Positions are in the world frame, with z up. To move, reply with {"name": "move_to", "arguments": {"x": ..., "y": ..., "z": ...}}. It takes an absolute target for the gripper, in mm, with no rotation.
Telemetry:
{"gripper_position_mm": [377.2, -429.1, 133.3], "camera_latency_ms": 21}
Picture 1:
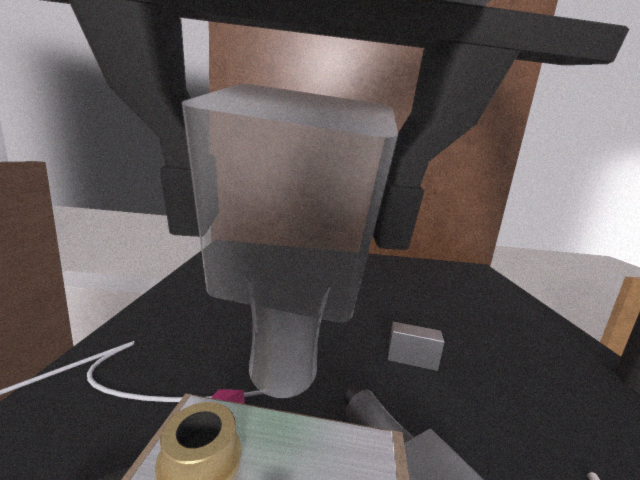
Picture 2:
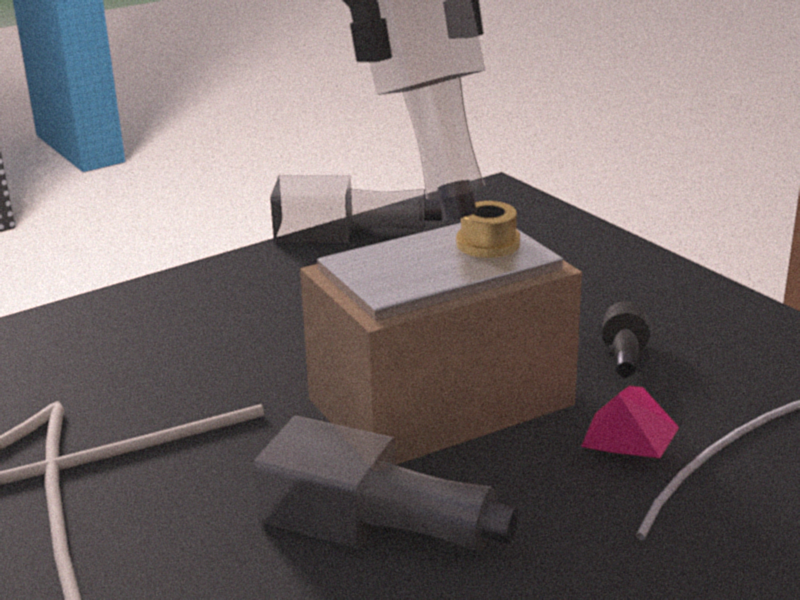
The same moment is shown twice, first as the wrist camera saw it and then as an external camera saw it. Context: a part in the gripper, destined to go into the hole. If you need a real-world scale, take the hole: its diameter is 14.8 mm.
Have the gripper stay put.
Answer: {"name": "move_to", "arguments": {"x": 377.2, "y": -429.1, "z": 133.3}}
